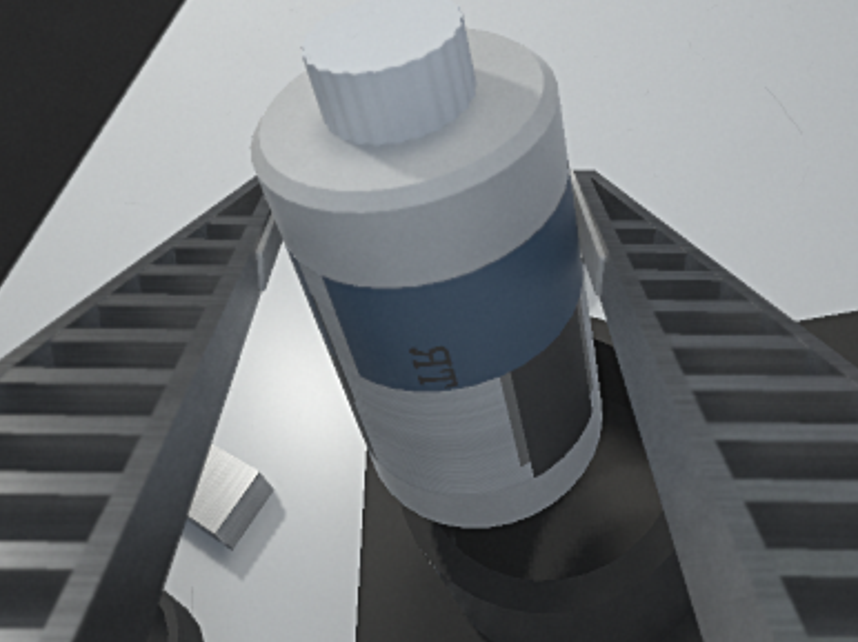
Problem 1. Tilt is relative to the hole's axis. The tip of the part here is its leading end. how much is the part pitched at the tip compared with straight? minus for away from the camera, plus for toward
+3.7°

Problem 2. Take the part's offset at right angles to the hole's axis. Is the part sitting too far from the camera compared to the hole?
Yes

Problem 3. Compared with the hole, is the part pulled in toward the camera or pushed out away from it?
Pushed out

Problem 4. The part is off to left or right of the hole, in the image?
Left

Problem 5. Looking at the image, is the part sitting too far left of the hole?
Yes

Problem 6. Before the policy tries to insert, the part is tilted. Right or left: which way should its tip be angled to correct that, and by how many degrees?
Right, 6.0 degrees

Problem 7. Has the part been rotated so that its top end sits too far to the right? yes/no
yes
